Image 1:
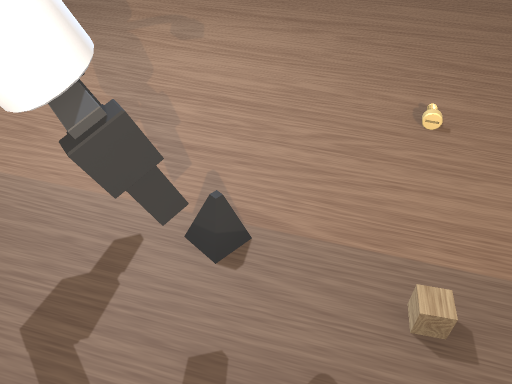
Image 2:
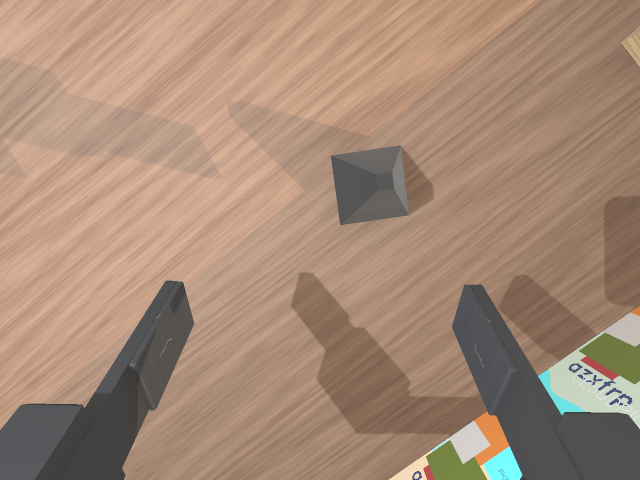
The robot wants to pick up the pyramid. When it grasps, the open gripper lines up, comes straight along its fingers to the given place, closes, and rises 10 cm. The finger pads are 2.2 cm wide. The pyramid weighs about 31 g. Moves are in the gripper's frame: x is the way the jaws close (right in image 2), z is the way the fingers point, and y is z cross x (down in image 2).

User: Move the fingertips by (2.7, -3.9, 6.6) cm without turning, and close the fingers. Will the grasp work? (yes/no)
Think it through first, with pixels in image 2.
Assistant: Open fingertips: (274, 152) and (485, 153)
Their height above the table: 3.3 cm
Way in: clear.
The fingers overlap it by 2.2 cm from their tips.
Width at the pads: 2.0 cm
Once gripped, the pads press on it about 20° from head-on.
Weight: about 31 g
Center of mass: (373, 184)
The pads can hold that.
Answer: yes

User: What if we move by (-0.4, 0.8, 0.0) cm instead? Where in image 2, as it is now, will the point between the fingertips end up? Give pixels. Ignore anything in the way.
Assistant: (313, 319)

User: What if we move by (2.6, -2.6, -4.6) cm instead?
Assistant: (434, 361)

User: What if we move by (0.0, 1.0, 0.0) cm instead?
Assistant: (322, 324)

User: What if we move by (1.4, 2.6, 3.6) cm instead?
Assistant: (349, 295)

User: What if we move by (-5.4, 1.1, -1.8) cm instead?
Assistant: (172, 359)

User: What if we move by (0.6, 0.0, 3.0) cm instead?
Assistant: (335, 259)

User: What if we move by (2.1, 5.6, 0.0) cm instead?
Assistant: (366, 393)

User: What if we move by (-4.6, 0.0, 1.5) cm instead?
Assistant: (215, 278)
